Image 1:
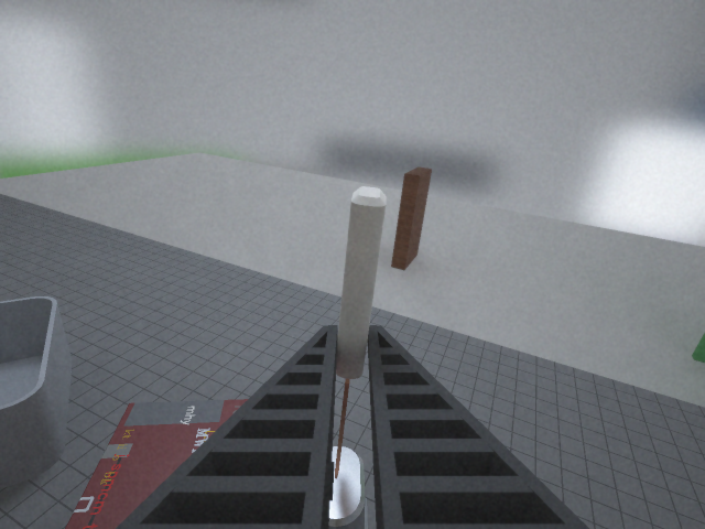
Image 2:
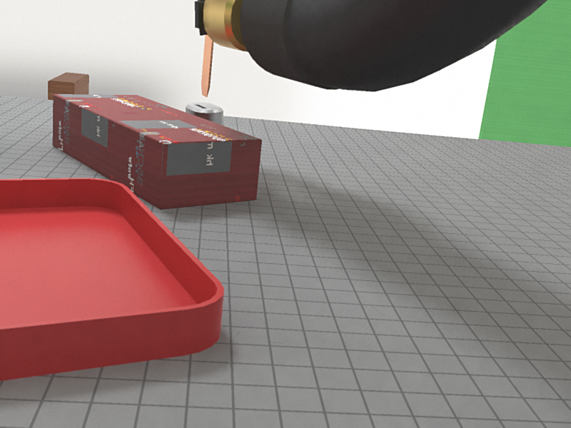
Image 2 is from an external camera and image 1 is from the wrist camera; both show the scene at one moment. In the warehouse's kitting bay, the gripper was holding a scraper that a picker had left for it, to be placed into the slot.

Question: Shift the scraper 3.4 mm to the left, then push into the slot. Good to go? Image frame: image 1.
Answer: Not yet. Tilt the scraper's tail end 6° to the left, pivoting on its tip. Turn it 4° anticlockwise, as seen from its tail end. Then make that move, and slide it straight in.

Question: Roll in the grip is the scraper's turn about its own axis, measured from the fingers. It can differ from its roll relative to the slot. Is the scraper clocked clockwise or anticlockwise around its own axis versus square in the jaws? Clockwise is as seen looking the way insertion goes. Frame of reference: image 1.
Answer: clockwise

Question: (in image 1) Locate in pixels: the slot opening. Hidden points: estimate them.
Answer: (329, 480)

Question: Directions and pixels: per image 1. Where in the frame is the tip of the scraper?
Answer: (337, 467)

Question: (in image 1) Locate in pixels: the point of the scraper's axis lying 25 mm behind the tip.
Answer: (342, 424)

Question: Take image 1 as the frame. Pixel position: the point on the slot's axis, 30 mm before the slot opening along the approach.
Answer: (327, 429)

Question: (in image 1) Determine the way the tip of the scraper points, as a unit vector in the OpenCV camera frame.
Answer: [-0.10, 0.90, 0.42]

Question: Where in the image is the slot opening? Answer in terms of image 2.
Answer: (200, 106)

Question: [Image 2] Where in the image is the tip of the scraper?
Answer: (204, 96)

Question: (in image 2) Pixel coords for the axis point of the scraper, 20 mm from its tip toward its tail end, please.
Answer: (206, 69)

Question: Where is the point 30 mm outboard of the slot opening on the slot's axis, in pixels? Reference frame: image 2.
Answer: (200, 67)

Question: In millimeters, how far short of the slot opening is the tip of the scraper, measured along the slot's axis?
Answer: 7.8 mm

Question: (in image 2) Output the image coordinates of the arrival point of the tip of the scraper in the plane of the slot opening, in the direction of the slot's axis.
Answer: (204, 106)

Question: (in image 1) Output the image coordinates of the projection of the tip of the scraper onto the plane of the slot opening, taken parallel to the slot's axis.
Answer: (337, 479)

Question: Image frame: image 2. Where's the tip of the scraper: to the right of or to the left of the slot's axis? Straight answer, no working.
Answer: right
